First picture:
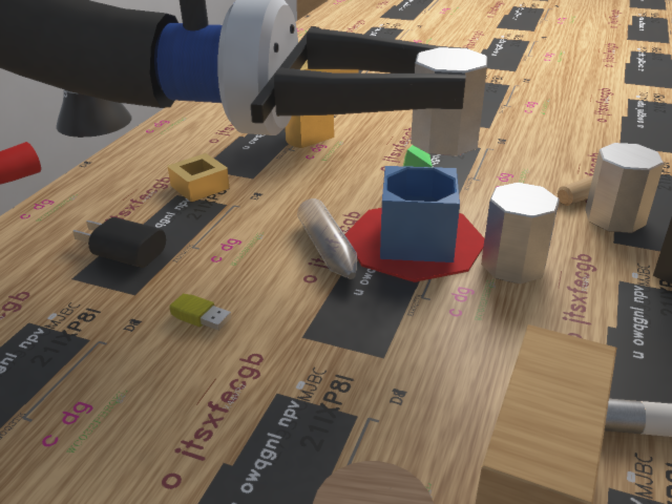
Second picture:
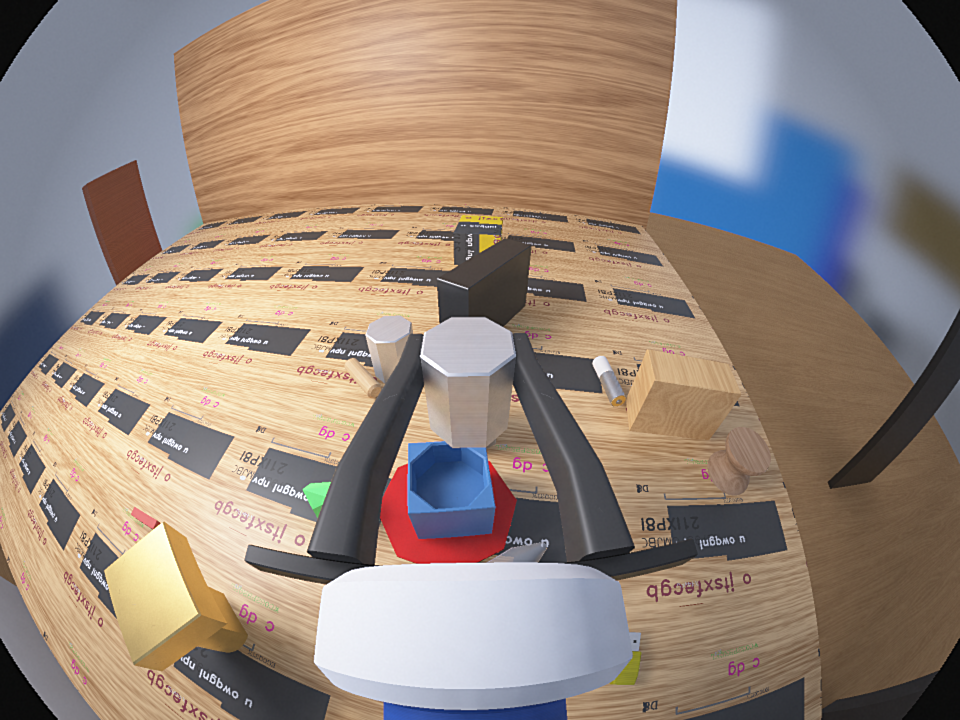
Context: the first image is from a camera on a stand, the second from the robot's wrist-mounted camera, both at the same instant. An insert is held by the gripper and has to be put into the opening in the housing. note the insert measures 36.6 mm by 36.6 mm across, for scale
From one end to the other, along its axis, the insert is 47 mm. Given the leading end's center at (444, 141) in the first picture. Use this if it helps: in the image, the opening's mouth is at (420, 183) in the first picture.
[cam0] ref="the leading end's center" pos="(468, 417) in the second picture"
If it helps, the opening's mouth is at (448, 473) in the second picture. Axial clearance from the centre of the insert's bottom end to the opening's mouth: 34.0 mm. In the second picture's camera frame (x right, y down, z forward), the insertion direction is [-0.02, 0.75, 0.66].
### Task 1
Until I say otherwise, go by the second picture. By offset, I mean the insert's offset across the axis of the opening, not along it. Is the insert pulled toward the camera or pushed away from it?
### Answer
pushed
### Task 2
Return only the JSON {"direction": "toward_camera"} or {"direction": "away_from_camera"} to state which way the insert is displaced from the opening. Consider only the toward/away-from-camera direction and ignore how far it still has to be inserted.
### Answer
{"direction": "away_from_camera"}
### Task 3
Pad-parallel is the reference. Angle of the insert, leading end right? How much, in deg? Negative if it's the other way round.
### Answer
0
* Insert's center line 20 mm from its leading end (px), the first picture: (447, 107)
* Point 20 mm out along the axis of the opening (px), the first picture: (422, 153)
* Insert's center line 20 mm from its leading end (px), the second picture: (468, 389)
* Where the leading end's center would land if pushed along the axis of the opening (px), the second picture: (469, 455)
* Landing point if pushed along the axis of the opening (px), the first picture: (439, 194)
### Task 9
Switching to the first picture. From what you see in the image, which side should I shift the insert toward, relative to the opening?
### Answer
The left
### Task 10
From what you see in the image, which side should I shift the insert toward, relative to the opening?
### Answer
The left
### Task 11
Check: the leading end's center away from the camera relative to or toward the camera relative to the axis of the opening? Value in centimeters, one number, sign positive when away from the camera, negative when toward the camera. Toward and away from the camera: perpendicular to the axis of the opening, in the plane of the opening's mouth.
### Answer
-1.18
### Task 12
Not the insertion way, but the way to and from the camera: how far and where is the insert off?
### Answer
11.8 mm too close to the camera
